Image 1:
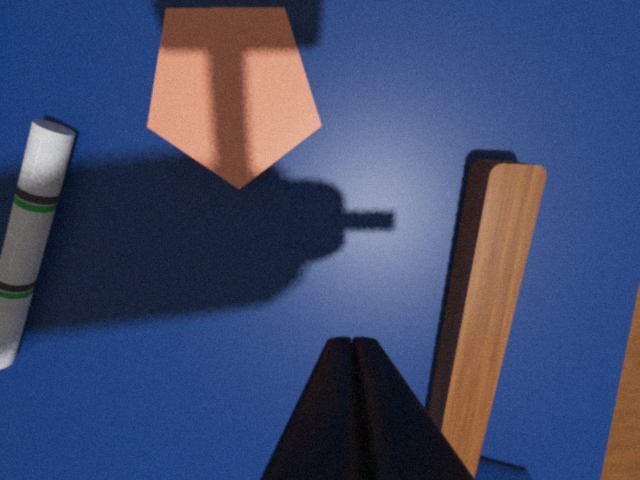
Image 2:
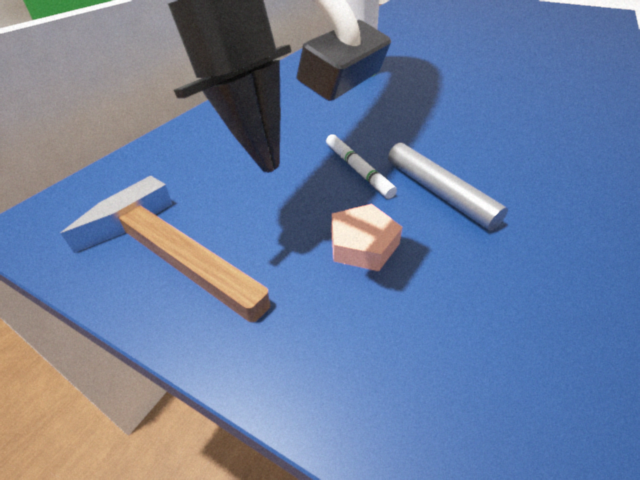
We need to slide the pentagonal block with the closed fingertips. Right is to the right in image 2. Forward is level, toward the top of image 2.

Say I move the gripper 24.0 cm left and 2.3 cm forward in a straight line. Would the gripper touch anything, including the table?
No.
